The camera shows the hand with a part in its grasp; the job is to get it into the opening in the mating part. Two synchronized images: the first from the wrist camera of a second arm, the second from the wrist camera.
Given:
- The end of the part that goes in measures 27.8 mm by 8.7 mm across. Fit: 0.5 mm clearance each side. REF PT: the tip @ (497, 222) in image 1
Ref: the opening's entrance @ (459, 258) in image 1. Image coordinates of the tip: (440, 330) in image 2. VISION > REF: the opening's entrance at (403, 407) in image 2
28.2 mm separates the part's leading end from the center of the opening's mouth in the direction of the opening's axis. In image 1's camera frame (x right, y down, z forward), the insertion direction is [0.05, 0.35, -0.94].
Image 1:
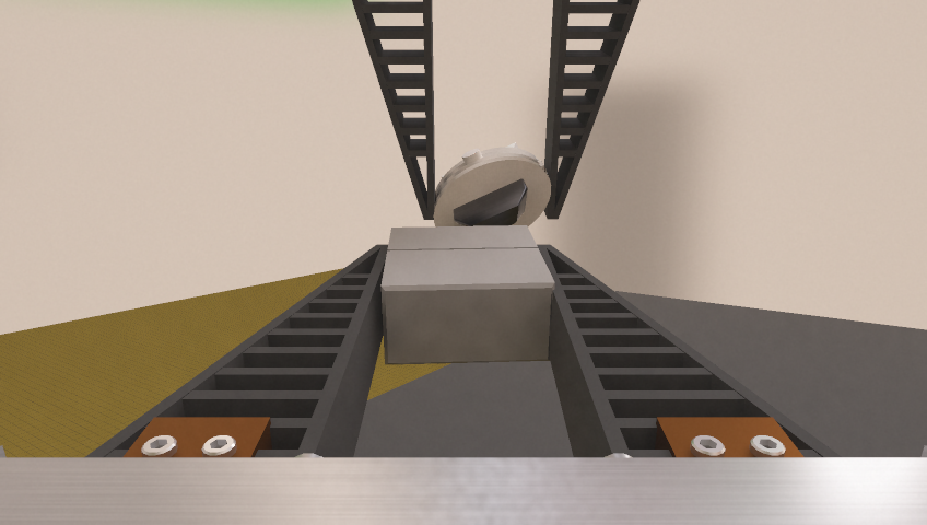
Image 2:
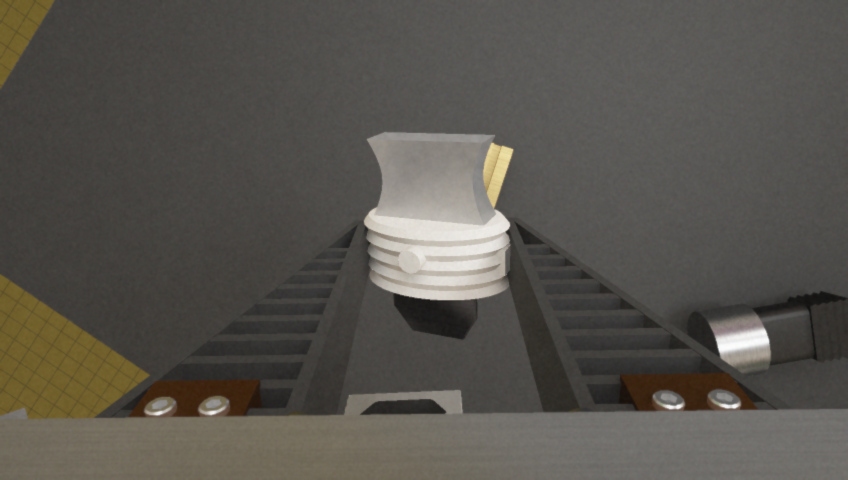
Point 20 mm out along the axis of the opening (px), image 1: (456, 237)
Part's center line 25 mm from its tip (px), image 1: (490, 198)
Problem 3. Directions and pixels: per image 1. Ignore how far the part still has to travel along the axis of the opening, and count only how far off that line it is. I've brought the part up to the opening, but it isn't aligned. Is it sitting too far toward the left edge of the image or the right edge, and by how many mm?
The right edge, 14 mm
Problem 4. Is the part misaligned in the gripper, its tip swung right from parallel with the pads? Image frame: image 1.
Yes
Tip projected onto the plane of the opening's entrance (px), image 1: (506, 250)
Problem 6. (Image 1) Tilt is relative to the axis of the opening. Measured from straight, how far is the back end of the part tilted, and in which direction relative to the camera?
4°, toward the camera
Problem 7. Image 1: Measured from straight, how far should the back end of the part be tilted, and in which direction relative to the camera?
4°, away from the camera
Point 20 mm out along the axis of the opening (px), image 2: (398, 353)
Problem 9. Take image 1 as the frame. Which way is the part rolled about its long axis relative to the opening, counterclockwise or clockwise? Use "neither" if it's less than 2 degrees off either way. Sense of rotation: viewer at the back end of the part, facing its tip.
Clockwise
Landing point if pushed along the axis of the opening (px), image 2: (445, 409)
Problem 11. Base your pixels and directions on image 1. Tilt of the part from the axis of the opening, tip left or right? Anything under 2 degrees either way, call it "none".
none
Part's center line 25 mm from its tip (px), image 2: (436, 257)
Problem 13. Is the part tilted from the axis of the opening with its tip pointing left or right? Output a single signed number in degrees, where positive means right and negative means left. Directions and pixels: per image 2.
0
